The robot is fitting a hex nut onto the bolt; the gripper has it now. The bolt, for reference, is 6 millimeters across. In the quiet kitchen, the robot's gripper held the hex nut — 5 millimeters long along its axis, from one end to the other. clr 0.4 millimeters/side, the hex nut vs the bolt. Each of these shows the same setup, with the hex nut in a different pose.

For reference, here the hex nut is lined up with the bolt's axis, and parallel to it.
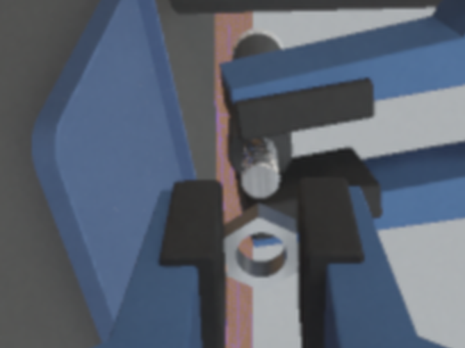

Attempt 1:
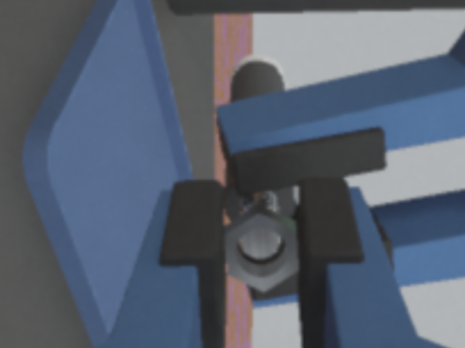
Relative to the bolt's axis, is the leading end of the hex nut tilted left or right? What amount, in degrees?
0 degrees
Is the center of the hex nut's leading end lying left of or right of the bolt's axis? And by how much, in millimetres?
right, 0.2 mm
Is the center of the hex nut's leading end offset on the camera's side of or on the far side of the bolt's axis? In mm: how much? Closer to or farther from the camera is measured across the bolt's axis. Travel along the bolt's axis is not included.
camera's side, 1.8 mm
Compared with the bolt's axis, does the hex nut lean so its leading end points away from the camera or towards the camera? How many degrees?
away, 9 degrees
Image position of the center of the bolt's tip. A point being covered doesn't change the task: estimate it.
[260, 241]
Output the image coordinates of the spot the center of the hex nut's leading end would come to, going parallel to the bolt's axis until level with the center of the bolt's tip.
[260, 229]

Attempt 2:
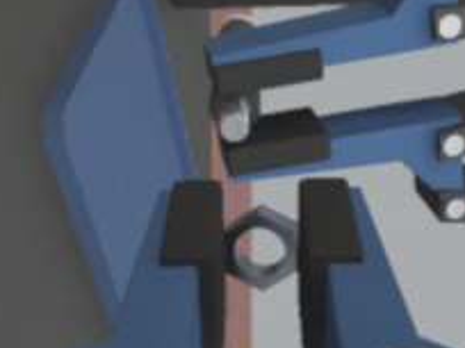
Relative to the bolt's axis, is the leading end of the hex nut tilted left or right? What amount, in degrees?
right, 7 degrees
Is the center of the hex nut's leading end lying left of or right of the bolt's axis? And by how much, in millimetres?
right, 5.2 mm
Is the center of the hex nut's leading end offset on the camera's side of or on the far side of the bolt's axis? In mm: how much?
camera's side, 7.0 mm
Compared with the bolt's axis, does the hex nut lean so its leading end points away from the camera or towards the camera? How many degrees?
away, 8 degrees
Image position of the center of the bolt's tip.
[234, 128]
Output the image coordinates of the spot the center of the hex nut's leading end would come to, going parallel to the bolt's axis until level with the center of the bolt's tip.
[260, 95]

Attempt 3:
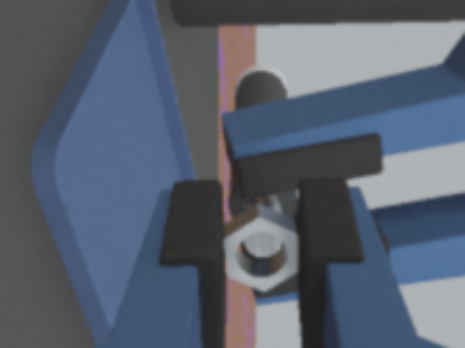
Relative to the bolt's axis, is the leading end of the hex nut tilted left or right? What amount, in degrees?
left, 2 degrees
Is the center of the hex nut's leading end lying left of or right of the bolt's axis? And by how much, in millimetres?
left, 0.4 mm
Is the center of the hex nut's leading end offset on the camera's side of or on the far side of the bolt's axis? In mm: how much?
camera's side, 5.5 mm
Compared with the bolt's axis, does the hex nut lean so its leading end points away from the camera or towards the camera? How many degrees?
0 degrees
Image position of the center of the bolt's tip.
[263, 241]
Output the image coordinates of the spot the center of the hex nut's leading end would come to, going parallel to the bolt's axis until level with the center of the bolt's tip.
[260, 207]

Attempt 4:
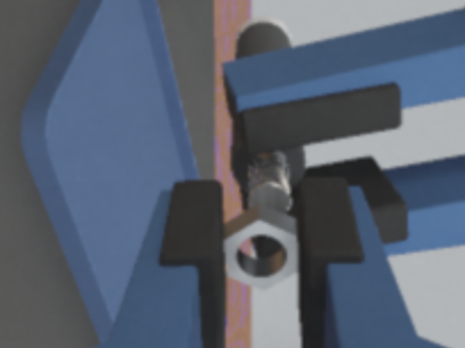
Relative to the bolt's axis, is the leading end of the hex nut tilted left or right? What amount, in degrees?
0 degrees
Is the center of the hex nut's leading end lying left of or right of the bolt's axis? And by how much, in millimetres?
left, 1.3 mm
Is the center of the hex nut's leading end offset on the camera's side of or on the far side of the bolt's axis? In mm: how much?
far side, 5.0 mm
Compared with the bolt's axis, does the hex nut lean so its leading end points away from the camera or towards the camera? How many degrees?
towards, 3 degrees
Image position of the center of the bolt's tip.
[269, 202]
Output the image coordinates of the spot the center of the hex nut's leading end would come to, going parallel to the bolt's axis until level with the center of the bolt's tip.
[261, 235]

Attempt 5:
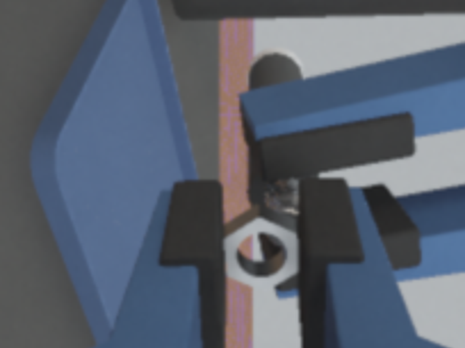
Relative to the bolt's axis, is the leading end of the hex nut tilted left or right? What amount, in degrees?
left, 1 degree
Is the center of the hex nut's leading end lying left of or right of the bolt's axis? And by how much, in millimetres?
left, 3.6 mm
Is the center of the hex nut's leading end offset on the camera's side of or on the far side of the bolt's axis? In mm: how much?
far side, 0.5 mm
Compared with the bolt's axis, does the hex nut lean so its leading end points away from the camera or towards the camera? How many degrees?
0 degrees
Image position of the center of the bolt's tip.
[286, 228]
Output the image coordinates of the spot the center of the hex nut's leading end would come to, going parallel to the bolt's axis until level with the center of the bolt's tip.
[260, 233]

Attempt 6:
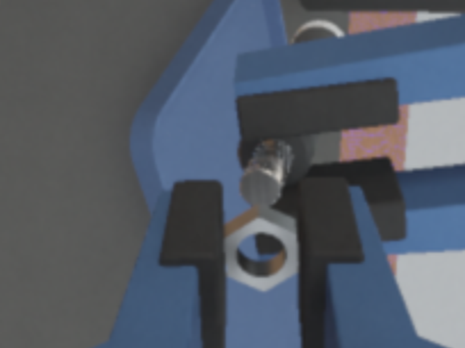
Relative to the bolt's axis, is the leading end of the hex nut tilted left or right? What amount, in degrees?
left, 9 degrees
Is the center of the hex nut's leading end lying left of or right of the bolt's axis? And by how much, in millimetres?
right, 2.8 mm
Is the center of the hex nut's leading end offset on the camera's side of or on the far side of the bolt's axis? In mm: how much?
far side, 5.5 mm
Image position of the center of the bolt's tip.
[259, 188]
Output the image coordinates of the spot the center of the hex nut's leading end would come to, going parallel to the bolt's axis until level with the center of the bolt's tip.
[264, 229]

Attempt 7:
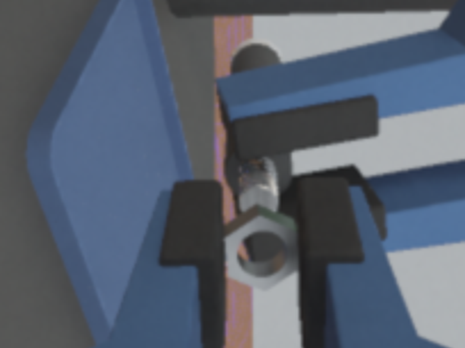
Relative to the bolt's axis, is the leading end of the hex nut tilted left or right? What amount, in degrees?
left, 5 degrees
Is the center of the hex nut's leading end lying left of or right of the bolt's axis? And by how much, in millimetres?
0.0 mm
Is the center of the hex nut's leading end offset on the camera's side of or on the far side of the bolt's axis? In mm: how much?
far side, 0.2 mm
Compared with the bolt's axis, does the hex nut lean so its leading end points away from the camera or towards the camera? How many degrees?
away, 4 degrees
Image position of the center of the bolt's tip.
[258, 203]
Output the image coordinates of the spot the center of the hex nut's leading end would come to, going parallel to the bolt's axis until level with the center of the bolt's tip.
[258, 205]
